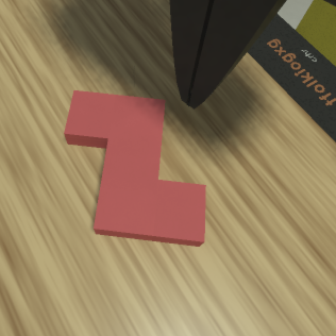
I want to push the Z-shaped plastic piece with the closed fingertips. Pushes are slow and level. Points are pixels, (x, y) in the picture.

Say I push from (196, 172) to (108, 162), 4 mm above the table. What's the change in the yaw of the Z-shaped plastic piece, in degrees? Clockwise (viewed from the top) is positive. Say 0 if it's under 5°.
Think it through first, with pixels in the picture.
In the picture, it goes mostly left.
The center of mass is at (132, 163).
The push's line passes through the center of mass.
Pushing left, through the center of mass, slides it with almost no turn.
Answer: 0
